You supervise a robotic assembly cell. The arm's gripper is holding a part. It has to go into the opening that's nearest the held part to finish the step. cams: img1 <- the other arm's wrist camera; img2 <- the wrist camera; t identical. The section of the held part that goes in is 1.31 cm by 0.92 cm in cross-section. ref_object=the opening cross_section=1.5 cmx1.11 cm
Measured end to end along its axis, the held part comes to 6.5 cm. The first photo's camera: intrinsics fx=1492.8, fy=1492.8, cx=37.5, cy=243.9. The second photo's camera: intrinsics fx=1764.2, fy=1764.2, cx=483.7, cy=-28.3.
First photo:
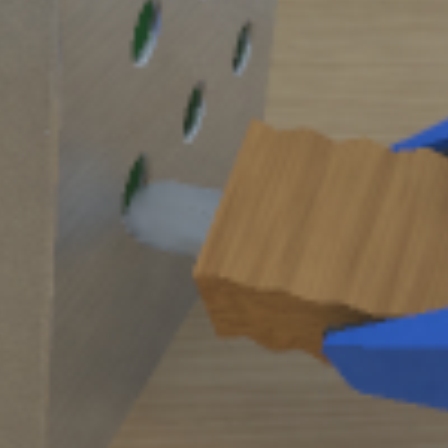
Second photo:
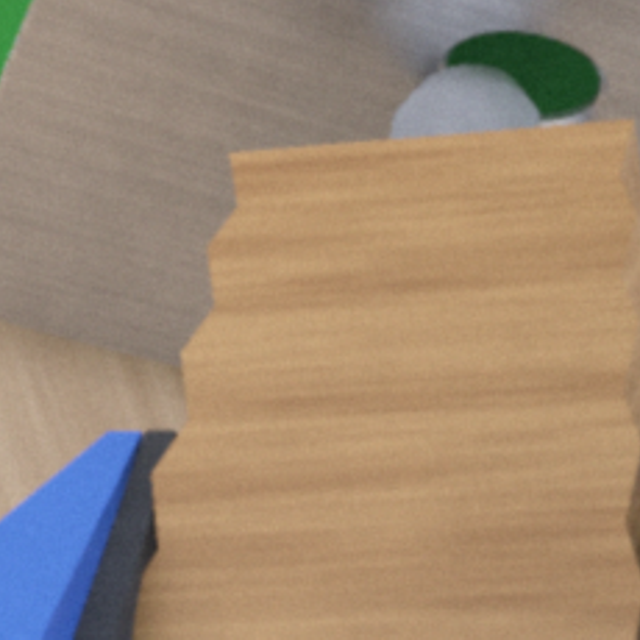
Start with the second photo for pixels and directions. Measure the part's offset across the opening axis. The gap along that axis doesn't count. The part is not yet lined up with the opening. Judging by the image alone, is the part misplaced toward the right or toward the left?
Toward the left

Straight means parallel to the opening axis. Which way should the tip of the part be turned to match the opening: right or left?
Left

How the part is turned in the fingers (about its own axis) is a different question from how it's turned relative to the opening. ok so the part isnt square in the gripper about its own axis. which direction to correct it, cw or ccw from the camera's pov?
cw

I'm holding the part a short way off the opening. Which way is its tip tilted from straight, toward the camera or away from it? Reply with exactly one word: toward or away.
away

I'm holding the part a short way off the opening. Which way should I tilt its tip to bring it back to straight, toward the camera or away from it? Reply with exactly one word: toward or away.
toward

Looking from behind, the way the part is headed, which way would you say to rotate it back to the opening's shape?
Clockwise.

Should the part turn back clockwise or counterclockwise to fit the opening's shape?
clockwise
